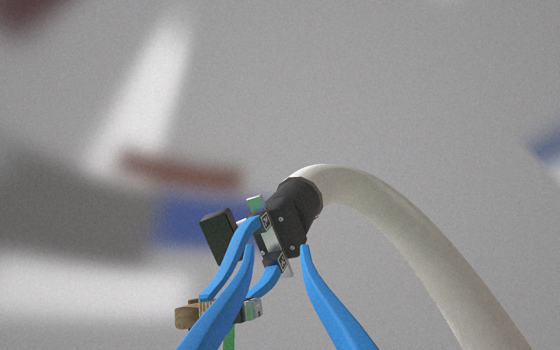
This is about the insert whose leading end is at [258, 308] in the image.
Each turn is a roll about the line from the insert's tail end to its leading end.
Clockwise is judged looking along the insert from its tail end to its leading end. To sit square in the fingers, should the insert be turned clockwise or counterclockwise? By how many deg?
Clockwise, 29°

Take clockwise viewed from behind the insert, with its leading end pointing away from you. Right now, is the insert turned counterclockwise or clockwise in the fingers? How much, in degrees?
Counterclockwise, 29°

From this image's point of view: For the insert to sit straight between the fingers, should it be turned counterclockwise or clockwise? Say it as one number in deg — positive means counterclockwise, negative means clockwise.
29
